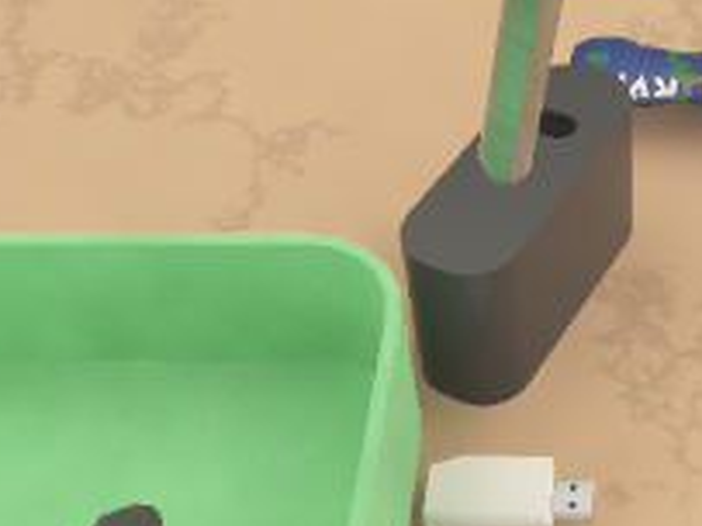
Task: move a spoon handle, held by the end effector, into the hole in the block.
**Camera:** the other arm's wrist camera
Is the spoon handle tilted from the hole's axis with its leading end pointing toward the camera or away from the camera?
away

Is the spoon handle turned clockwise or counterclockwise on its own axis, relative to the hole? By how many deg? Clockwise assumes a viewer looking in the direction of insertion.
clockwise, 7 degrees

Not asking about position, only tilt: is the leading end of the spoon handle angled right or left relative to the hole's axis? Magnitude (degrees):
left, 10 degrees

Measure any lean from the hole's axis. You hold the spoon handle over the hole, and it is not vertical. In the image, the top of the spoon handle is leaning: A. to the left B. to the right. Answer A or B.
B

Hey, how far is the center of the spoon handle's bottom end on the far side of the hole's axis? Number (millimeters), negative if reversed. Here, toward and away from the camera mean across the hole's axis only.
-39.0

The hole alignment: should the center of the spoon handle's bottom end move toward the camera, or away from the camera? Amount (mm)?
away, 39.0 mm

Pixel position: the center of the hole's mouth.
(550, 123)

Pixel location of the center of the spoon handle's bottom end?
(501, 176)

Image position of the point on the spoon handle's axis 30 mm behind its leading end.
(525, 42)

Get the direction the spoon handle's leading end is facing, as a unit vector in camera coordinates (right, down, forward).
[-0.17, 0.68, 0.71]

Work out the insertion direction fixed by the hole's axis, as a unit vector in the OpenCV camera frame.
[0.01, 0.75, 0.66]

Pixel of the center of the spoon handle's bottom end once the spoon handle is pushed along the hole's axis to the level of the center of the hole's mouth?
(509, 269)
